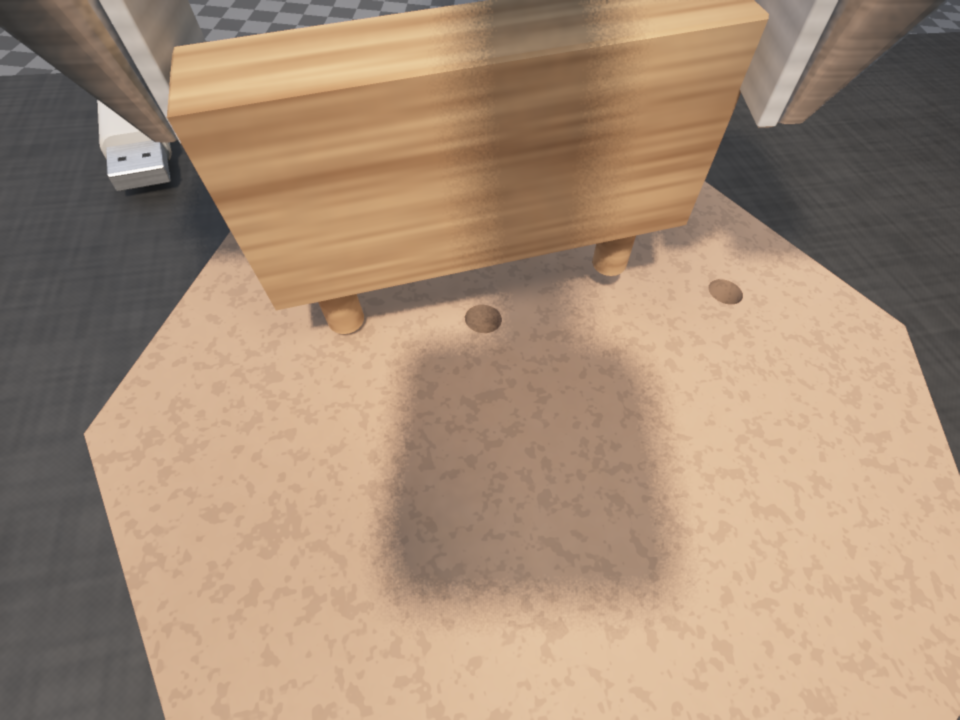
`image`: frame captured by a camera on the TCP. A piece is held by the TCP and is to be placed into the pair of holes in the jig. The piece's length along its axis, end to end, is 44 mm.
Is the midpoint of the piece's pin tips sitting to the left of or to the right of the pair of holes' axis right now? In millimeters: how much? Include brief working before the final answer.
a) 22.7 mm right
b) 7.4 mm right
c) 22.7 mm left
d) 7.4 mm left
Lower end at [481, 292], pair of holes at [609, 304]
Gap along the axis ≈ 3.1 mm
Pushed straight in, it lands at [480, 304]
Its miss has a component of 125.3 px to the left
Scale that way ≈ 5.52 px/mm
Offset = 125.3 / 5.52 = 22.7 mm
Answer: c
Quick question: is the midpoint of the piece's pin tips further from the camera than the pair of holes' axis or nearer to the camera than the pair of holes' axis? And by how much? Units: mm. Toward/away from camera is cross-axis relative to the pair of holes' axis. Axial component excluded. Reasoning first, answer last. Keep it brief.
Lower end at [481, 292], pair of holes at [609, 304]
Gap along the axis ≈ 3.1 mm
Pushed straight in, it lands at [480, 304]
Its miss has a component of 28.8 px nearer to the camera
Scale that way ≈ 4.04 px/mm
Offset = 28.8 / 4.04 = 7.1 mm
Answer: Nearer, 7.1 mm
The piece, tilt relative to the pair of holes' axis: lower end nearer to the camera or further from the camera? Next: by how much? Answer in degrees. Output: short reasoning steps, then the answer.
If it were straight, the piece would be seen about 43° from end-on
It's seen about 39° from end-on
Its back end leans 43 - 39 = 4° nearer to the camera, so its lower end points further from the camera
Answer: Further, 4°
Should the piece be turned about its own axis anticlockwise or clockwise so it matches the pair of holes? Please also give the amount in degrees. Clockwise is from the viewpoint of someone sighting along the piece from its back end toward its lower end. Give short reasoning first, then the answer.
Across its lower end, its midline runs from [329, 325] to [623, 261]
Matched to the pair of holes, that would run from [328, 318] to [627, 267]
So it's rolled about 3° anticlockwise
Answer: Clockwise, 3°
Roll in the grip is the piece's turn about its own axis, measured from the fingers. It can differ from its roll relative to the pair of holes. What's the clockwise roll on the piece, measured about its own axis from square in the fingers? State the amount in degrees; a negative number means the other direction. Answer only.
-13
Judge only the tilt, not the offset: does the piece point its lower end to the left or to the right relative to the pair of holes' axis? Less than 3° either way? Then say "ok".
Right
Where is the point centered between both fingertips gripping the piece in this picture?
[476, 105]
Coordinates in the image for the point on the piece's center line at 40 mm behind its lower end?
[475, 64]
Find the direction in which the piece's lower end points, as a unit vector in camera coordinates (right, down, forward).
[0.02, 0.53, 0.85]
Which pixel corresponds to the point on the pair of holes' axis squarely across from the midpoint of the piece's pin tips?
[613, 292]
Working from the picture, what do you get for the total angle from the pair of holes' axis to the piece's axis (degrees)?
6°
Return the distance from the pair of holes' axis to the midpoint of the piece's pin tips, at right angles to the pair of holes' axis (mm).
23.8 mm
